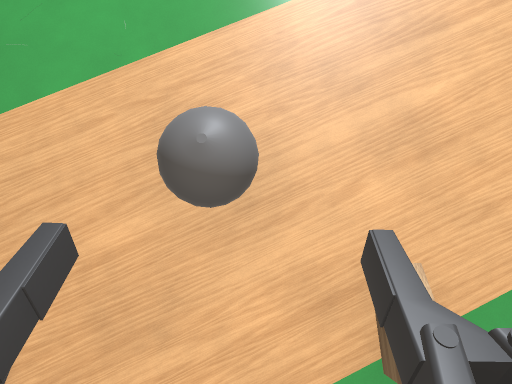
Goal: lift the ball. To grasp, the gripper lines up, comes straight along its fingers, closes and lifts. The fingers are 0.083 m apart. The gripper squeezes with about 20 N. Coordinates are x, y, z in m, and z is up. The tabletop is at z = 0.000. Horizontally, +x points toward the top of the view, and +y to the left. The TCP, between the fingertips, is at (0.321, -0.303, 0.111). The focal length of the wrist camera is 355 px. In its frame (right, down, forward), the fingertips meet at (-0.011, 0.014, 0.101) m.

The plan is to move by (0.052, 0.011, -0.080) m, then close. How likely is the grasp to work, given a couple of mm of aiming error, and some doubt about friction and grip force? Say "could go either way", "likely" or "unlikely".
likely

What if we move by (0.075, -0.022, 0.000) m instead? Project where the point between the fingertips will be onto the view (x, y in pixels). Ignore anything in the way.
(291, 17)

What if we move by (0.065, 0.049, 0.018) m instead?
(41, 0)
